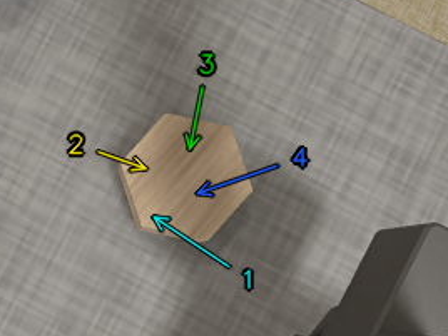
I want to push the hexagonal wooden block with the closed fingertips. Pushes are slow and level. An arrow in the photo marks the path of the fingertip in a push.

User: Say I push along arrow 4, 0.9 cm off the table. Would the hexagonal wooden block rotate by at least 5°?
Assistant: Yes.
